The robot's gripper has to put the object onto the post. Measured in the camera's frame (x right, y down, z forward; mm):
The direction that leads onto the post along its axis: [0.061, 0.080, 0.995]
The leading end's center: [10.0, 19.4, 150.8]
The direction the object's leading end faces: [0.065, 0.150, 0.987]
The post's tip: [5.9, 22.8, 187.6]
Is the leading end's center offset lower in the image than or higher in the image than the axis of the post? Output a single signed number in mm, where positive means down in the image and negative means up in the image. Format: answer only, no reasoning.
0

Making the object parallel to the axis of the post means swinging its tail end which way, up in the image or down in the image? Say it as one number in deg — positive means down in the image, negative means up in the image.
+4

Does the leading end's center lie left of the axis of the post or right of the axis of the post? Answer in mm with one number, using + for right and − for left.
+6

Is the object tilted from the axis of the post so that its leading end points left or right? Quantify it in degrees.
0 degrees
